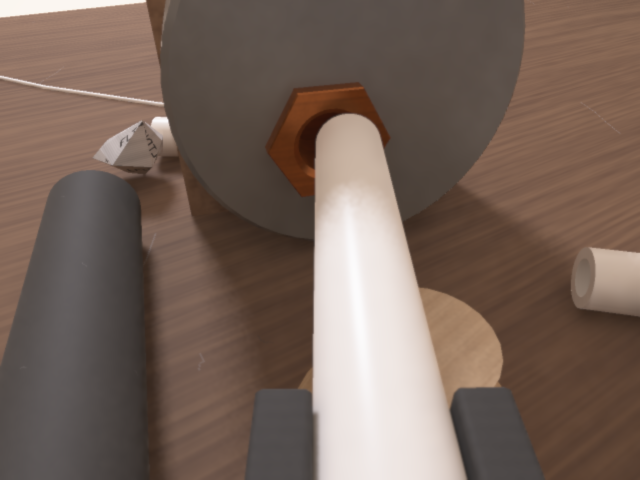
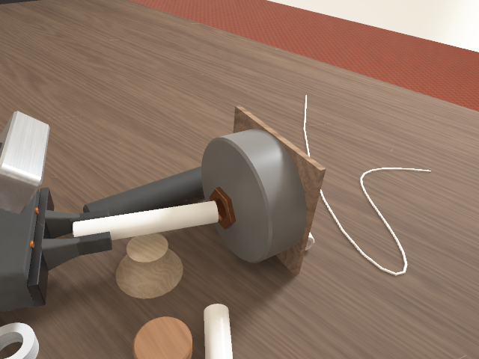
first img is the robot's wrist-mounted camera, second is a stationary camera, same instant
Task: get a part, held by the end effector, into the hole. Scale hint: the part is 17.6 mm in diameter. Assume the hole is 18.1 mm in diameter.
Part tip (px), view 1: (348, 145)
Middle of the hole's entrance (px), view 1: (331, 145)
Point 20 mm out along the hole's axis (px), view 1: (352, 179)
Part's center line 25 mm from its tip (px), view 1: (353, 192)
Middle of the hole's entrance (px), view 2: (219, 209)
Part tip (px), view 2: (215, 211)
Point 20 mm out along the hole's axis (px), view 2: (198, 216)
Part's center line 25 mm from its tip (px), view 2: (184, 216)
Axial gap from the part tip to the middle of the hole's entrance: 5.9 mm
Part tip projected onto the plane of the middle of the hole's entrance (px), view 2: (221, 209)
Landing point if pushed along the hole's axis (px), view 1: (342, 136)

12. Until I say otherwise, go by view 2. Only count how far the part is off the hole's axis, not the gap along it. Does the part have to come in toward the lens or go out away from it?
out

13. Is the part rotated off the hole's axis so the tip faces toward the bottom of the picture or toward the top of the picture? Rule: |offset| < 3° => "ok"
Down

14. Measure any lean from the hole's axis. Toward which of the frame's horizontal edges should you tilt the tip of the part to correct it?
Toward the top edge

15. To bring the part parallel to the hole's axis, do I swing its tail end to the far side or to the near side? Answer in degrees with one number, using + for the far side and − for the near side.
-10.1

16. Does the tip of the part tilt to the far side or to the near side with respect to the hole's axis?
Near side

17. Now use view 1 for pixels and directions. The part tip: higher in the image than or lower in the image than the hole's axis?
Higher

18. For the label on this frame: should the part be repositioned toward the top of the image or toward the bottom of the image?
Bottom
